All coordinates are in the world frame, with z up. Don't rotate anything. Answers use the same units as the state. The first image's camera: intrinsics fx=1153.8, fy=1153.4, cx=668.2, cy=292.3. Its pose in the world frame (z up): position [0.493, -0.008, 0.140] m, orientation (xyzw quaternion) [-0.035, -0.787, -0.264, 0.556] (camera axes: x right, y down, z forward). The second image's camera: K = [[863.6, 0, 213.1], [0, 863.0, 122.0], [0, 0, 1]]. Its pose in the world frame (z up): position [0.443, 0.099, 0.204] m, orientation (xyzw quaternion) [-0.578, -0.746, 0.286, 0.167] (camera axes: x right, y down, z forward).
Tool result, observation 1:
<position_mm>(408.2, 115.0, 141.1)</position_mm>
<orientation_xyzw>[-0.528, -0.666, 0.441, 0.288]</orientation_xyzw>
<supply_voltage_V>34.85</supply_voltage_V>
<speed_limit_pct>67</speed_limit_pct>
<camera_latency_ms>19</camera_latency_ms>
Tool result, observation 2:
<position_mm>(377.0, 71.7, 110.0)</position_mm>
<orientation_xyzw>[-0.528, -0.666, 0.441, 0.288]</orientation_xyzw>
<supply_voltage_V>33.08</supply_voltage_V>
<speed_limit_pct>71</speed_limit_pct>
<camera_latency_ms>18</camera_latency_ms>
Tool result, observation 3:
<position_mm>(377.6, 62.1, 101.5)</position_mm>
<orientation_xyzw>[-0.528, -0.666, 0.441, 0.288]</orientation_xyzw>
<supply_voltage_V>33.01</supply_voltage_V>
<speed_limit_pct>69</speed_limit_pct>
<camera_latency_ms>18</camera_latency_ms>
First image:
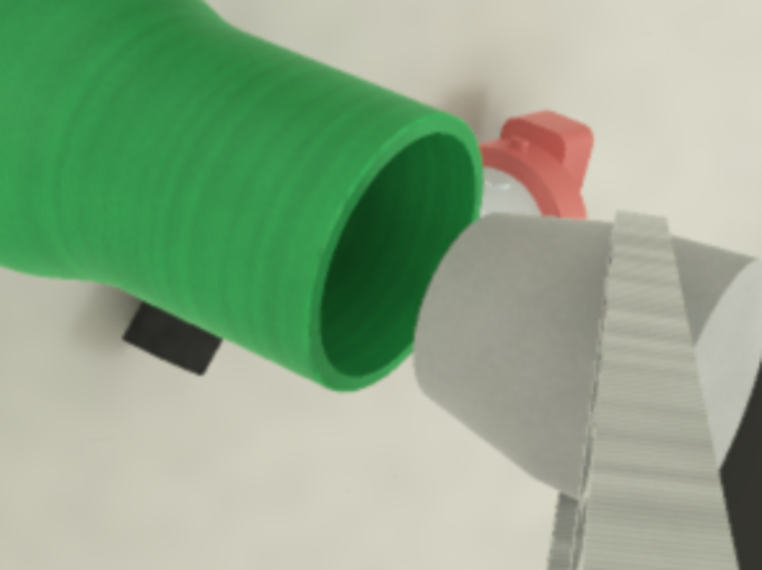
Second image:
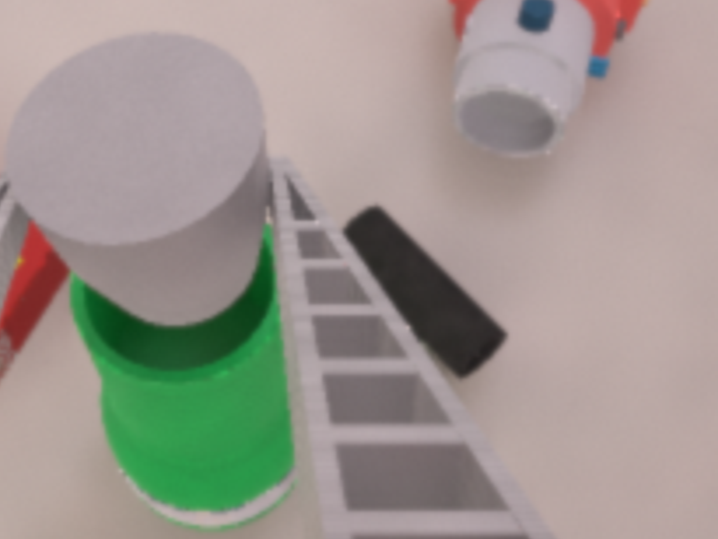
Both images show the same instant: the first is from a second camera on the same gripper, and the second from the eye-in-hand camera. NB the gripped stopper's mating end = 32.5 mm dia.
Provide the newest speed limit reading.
69%
